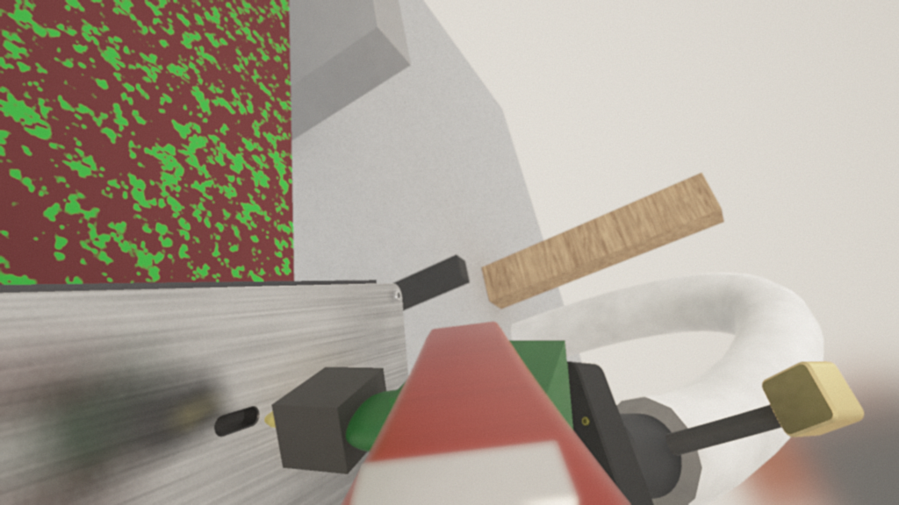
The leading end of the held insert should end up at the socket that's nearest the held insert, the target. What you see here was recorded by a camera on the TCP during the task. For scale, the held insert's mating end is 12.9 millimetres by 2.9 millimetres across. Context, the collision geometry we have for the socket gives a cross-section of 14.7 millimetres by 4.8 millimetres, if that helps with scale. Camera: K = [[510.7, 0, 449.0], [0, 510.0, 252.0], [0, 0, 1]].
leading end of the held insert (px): (277,412)
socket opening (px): (238,420)
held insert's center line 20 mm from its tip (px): (342,415)
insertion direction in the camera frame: [-0.91, 0.12, 0.40]
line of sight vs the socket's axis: 44°
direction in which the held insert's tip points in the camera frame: [-0.94, 0.06, 0.34]
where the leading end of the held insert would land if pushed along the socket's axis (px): (242,411)
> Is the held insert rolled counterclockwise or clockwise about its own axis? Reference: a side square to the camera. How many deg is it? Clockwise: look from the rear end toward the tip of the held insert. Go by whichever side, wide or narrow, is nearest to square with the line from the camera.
29° counterclockwise
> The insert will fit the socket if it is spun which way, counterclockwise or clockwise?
clockwise
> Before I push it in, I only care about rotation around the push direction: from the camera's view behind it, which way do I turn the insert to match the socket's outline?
Clockwise
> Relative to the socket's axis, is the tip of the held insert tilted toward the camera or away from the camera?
toward
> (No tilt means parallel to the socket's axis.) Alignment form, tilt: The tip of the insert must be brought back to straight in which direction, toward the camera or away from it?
The tip must be brought back 5° away from the camera.
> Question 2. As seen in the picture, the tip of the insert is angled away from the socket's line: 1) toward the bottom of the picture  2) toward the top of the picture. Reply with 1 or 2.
2
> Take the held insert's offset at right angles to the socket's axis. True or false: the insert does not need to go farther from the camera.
True
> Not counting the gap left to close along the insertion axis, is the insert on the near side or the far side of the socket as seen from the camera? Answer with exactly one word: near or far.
far
